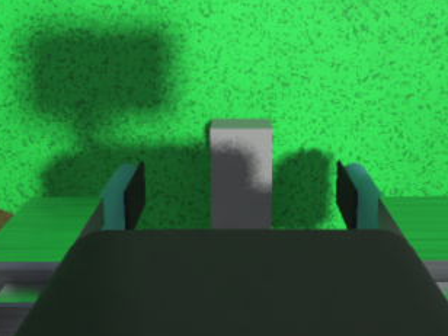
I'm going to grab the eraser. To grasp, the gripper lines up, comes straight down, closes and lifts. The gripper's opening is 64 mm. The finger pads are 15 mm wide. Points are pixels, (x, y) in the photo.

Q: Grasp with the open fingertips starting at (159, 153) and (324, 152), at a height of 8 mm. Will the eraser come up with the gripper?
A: Yes.
